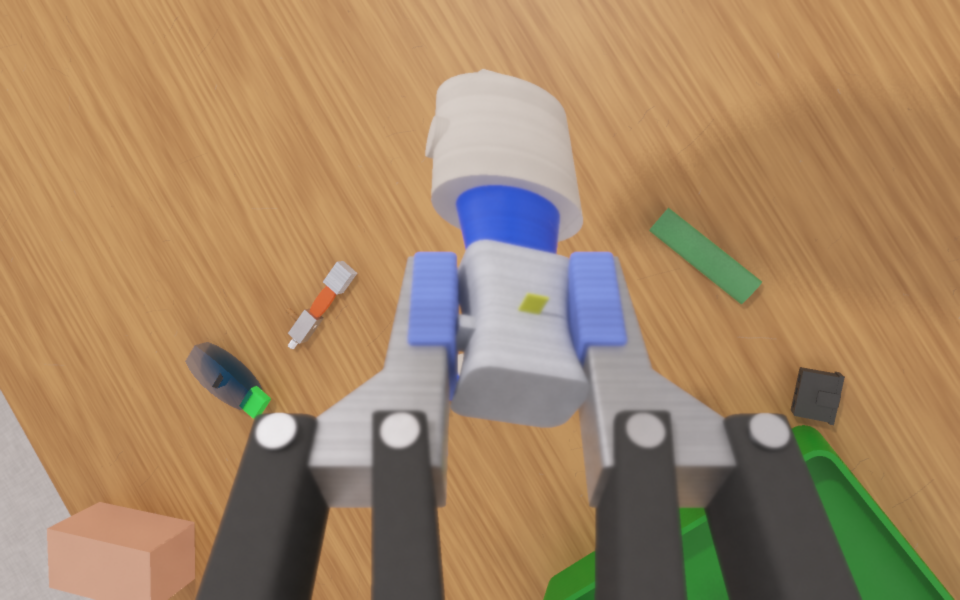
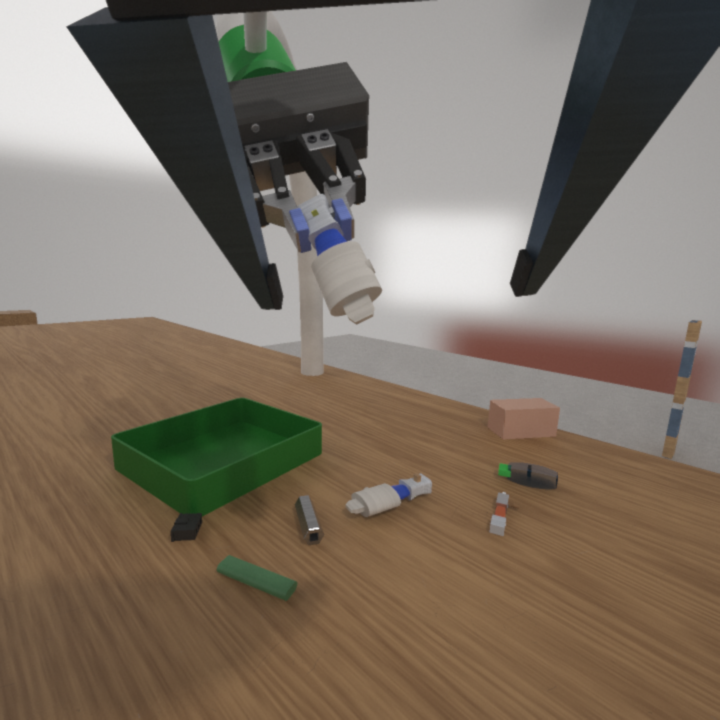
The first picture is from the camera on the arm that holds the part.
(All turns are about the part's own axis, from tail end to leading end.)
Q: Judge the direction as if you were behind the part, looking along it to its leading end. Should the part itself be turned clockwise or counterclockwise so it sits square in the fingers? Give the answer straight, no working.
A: Counterclockwise
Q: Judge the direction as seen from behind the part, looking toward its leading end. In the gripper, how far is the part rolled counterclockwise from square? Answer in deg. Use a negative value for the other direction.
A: -18
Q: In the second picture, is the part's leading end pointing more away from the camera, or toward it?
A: Toward
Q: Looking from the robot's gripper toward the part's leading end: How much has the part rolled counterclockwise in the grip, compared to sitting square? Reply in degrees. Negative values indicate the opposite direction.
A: -18
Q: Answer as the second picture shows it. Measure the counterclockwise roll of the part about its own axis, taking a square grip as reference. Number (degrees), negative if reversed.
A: 18
